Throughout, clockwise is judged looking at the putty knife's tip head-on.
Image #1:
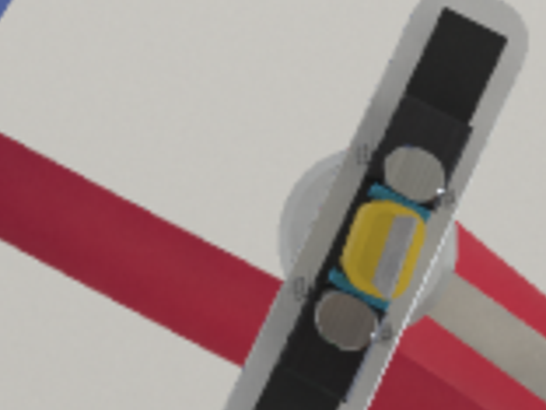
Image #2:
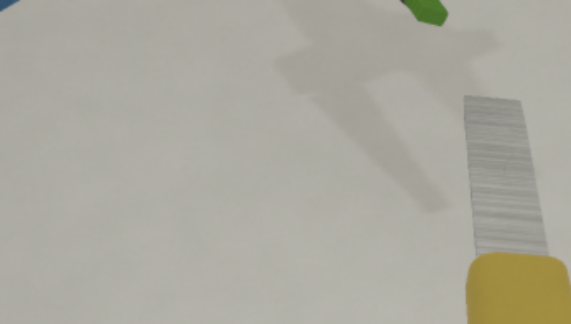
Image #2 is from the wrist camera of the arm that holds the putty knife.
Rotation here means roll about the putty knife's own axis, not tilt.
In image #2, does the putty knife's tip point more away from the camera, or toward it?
away
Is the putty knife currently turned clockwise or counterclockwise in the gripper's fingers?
counterclockwise
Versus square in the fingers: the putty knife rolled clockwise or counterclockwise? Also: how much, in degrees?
6° counterclockwise
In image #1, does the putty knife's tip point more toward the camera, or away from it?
toward
